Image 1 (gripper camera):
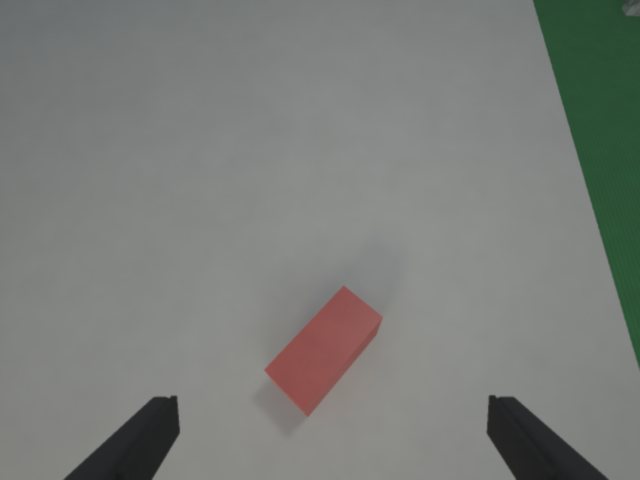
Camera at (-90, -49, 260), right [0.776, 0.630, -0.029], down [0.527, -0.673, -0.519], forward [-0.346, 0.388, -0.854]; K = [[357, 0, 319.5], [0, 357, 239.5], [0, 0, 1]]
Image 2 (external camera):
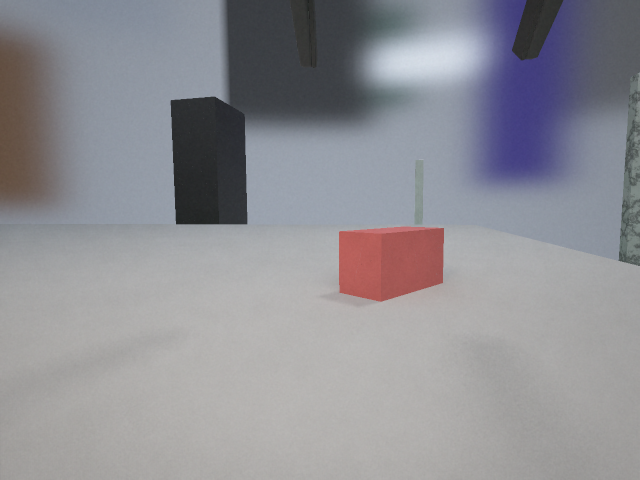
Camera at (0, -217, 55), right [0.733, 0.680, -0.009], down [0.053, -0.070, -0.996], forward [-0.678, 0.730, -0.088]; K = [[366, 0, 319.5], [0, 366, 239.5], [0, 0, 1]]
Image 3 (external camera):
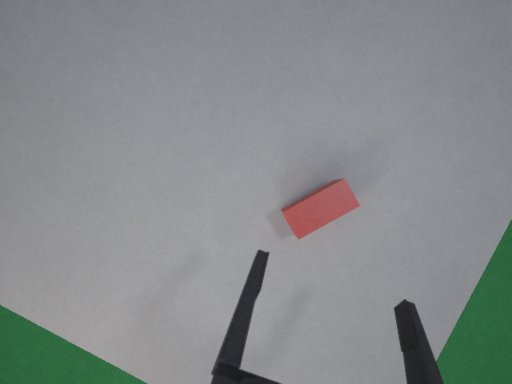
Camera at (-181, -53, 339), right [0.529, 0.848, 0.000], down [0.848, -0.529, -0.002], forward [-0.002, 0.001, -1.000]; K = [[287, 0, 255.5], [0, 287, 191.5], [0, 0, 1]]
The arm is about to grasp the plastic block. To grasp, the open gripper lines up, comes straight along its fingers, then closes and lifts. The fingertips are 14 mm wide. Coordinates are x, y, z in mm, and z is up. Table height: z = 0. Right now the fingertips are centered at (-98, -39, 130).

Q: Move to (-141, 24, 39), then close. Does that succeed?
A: No
